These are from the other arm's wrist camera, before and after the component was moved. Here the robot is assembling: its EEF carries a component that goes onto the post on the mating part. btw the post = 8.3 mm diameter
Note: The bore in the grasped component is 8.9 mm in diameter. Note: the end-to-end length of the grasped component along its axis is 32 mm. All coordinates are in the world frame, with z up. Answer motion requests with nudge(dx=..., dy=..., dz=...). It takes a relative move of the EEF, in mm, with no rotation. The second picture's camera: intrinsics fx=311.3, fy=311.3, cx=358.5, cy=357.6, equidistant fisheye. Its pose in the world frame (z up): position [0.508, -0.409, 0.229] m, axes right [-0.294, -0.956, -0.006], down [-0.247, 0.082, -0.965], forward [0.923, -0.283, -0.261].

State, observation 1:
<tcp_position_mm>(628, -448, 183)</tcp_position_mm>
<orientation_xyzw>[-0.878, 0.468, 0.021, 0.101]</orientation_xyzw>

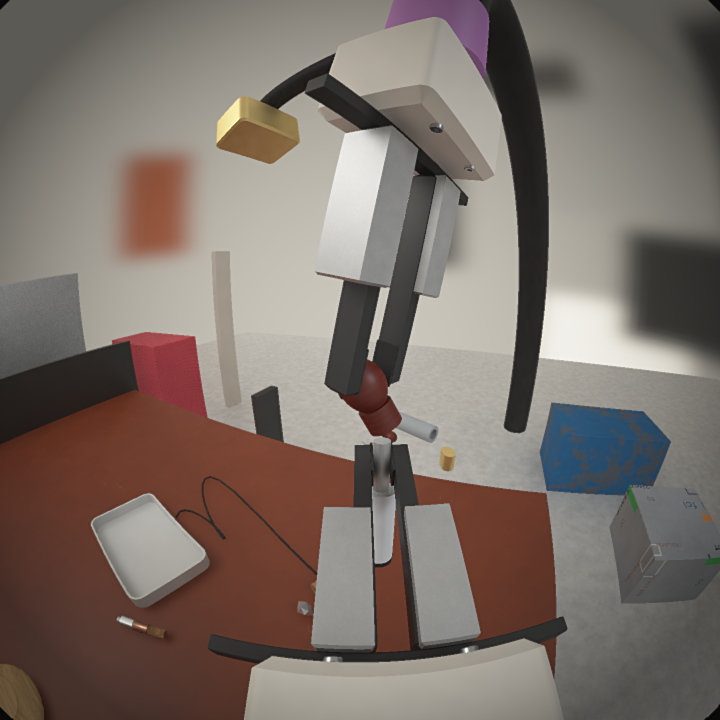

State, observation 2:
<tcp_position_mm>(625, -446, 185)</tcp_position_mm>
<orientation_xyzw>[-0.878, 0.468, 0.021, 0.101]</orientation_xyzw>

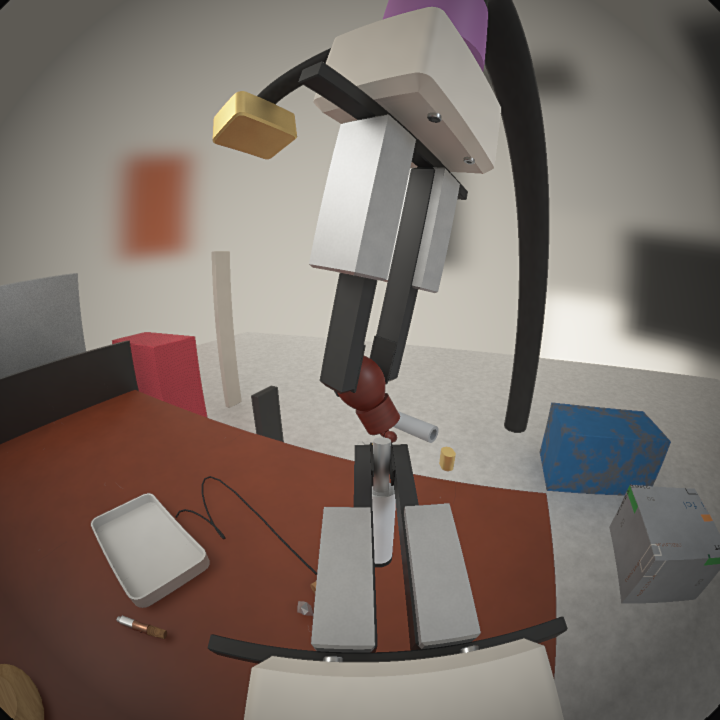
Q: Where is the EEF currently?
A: (625, -446, 185)
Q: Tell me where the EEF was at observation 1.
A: (628, -448, 183)
